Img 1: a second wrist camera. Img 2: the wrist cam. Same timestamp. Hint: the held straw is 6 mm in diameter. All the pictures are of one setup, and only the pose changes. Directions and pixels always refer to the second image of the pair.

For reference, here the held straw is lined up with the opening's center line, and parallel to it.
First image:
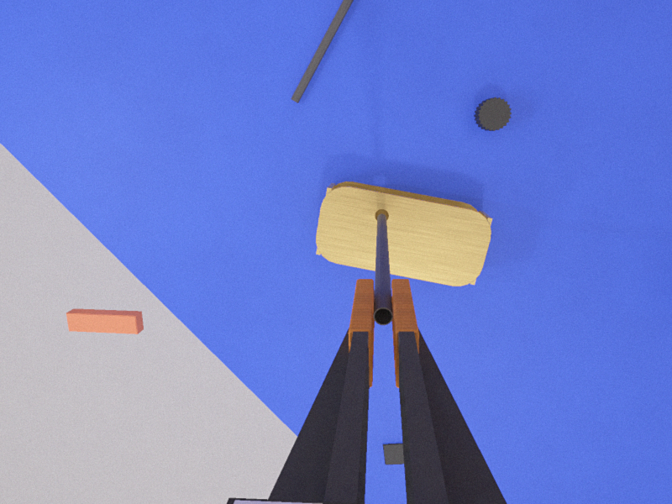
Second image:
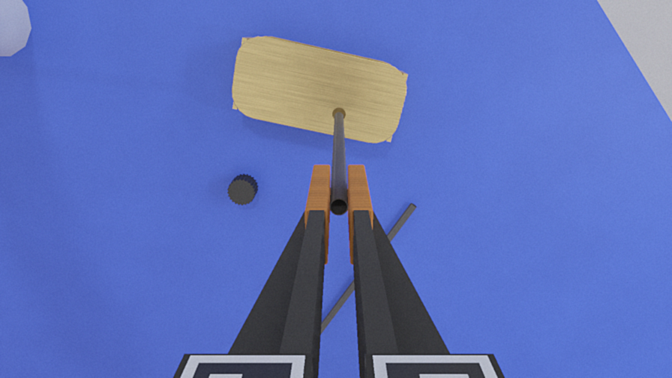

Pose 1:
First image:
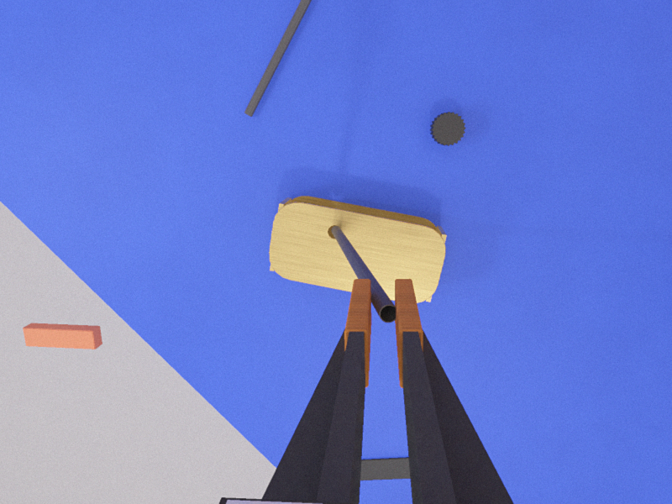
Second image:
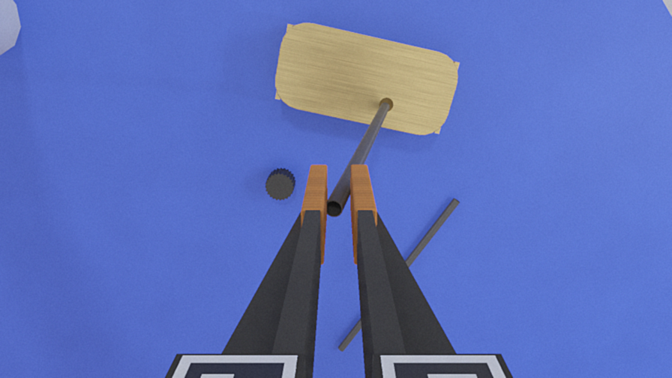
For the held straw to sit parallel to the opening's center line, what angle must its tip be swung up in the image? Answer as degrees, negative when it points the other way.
-3
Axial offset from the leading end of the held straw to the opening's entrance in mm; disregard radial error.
Hard to tell at this size: about 0 to 26 mm. A closer look would help.

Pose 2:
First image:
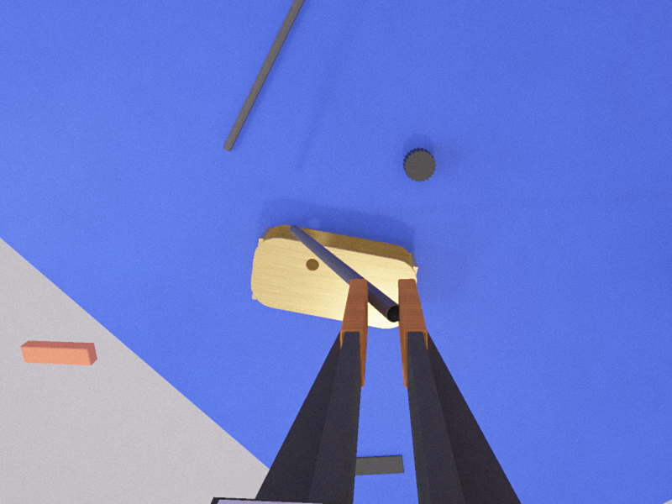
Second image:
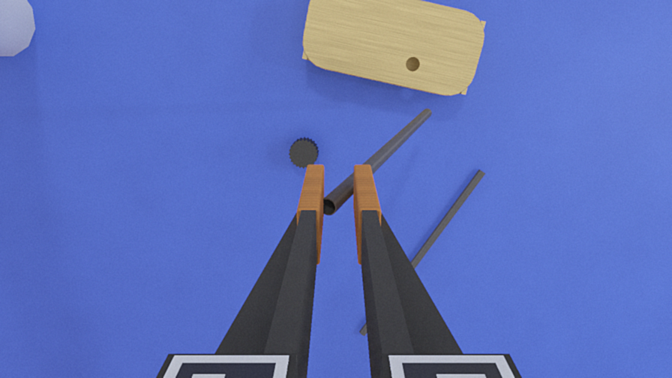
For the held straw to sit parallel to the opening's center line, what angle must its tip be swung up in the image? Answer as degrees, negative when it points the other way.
-6
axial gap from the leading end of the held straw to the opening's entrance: 14.7 mm

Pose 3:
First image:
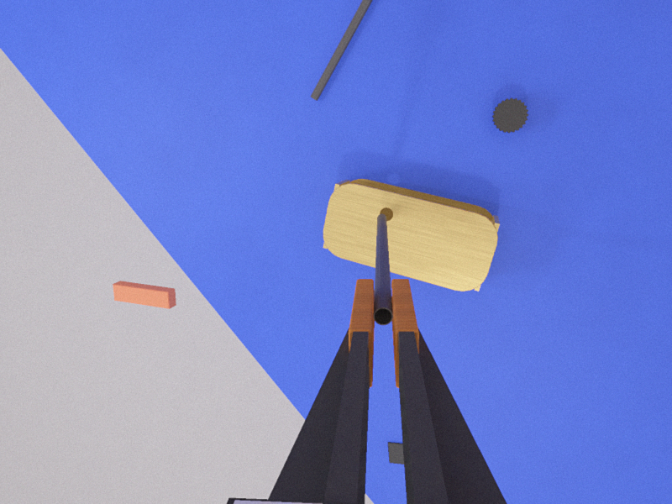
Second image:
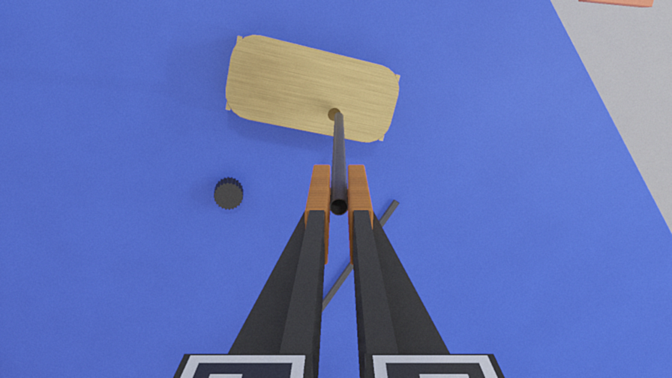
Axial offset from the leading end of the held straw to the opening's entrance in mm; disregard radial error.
Hard to tell at this size: about 6 to 38 mm. A closer look would help.

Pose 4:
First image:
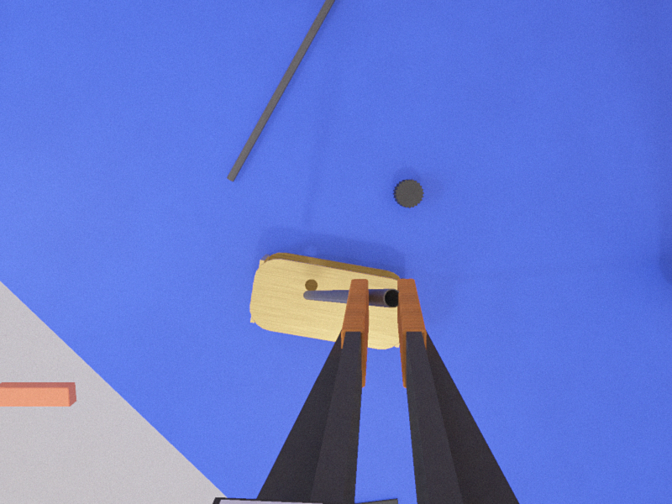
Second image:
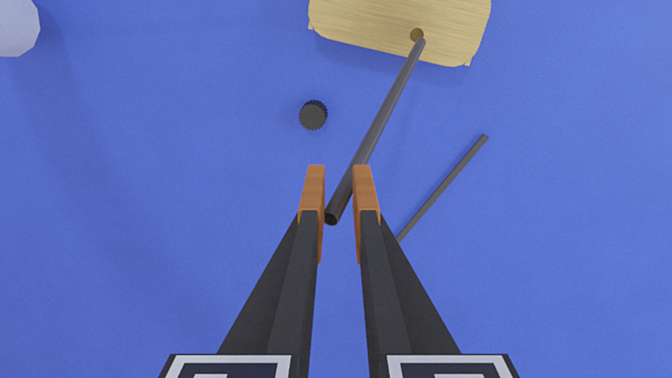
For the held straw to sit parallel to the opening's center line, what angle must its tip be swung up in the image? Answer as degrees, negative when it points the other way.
-13
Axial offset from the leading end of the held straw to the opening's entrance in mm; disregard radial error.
Hard to tell at this size: about 25 to 58 mm. A closer look would help.
